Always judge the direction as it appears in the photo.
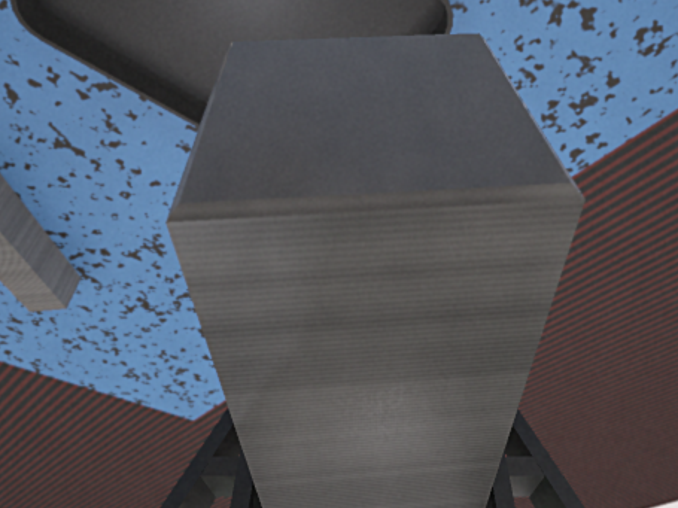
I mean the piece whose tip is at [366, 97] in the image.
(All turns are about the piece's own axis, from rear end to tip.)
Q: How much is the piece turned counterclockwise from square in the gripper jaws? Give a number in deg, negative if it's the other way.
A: 4
